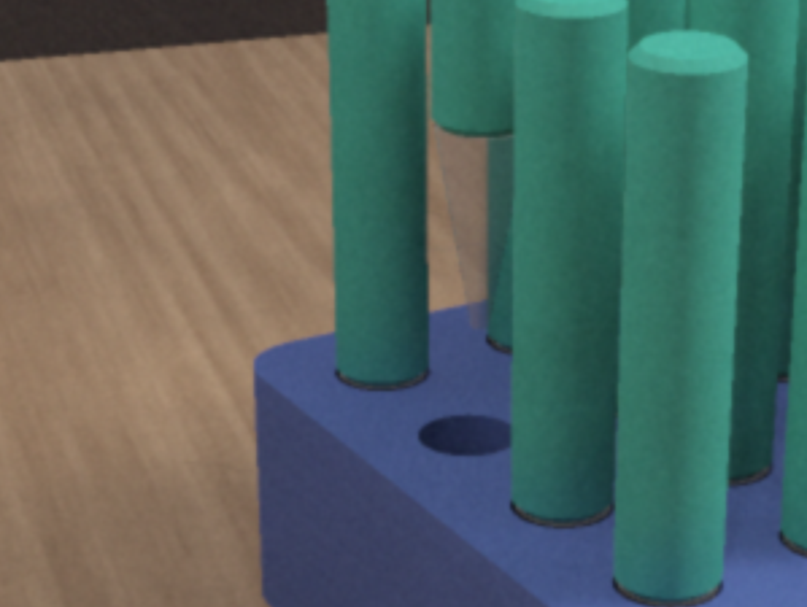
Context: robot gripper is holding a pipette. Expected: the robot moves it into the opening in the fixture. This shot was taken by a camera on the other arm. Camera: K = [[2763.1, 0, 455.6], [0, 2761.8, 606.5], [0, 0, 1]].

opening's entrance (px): [468, 435]
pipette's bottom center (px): [479, 325]
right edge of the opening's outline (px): [517, 435]
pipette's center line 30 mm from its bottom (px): [482, 45]
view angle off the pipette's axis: 68 degrees
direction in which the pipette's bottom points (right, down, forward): [0.00, 0.89, 0.46]
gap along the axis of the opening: 1.27 cm
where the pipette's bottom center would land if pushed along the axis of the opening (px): [479, 436]
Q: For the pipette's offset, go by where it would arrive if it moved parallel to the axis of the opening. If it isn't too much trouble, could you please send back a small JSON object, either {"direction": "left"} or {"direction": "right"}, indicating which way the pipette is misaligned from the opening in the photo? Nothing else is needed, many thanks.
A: {"direction": "right"}
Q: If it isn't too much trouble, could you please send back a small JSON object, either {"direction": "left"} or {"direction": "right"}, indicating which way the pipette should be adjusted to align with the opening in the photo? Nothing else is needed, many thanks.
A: {"direction": "left"}
